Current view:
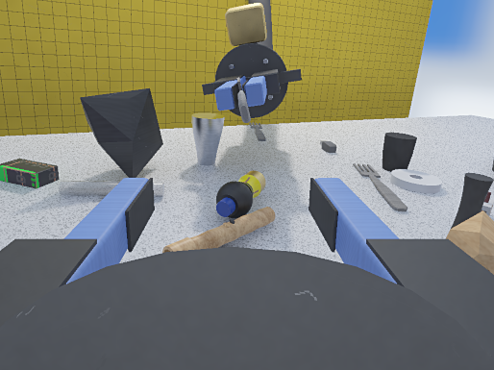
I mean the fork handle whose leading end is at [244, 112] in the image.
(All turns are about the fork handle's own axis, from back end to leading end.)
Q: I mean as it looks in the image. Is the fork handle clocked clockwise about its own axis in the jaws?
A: no

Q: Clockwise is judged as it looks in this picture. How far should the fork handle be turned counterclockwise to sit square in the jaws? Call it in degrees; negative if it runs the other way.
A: -4
